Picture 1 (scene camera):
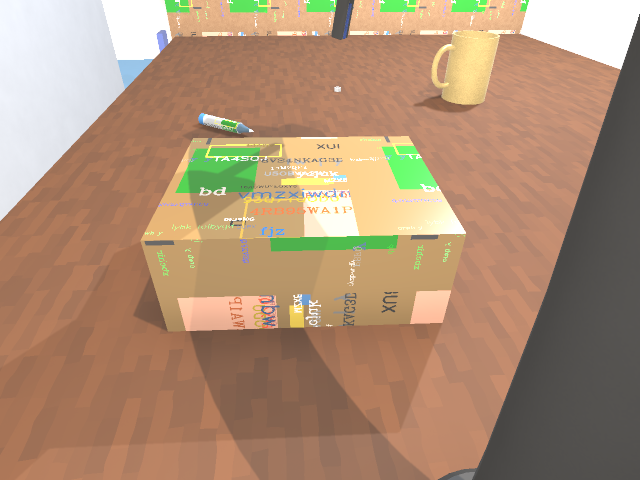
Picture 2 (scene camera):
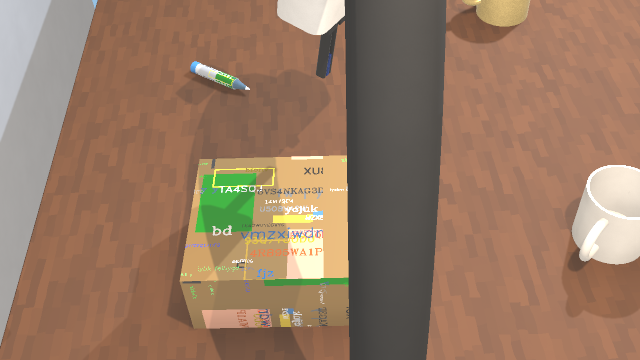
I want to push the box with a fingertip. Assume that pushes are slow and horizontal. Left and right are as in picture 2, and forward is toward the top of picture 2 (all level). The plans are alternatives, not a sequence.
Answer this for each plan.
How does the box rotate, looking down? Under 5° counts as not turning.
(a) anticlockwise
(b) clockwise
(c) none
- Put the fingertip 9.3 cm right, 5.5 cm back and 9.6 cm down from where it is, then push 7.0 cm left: a
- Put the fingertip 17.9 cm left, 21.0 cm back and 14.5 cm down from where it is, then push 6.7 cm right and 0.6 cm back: a
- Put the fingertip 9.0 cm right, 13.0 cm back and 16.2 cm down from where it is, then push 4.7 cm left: c
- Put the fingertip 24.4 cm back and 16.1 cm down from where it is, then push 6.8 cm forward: a
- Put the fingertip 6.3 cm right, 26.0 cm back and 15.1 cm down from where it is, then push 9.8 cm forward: a
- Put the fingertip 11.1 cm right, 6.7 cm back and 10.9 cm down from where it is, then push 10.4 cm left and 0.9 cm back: a
